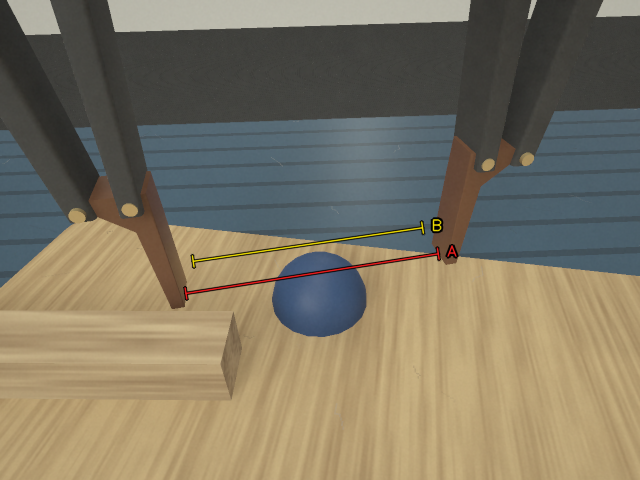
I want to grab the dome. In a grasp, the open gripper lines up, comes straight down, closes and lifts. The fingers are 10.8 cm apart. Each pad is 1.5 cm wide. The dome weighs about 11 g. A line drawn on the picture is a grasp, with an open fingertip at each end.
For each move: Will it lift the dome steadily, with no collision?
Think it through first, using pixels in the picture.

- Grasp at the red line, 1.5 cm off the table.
Open fingertips: (185, 293) and (438, 253)
Way in: clear.
The fingers overlap it by 0.6 cm from their tips.
They meet a corner or a slope.
That's too steep for friction to hold.
Answer: No
